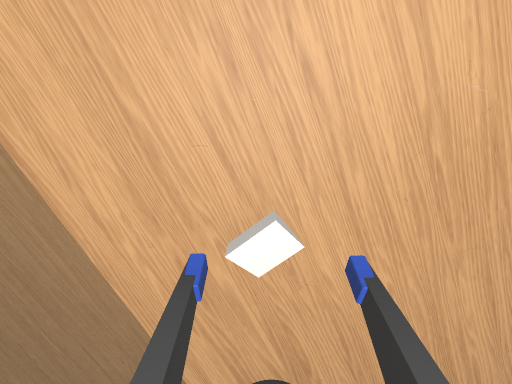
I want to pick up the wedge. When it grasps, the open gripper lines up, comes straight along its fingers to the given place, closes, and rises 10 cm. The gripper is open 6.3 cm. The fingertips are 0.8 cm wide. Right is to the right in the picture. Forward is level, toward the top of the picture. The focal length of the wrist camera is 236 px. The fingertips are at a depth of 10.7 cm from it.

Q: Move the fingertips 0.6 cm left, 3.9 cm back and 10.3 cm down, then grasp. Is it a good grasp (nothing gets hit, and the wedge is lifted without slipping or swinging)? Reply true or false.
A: false

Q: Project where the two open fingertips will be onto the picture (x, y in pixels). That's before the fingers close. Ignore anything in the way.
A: (226, 229) and (295, 230)
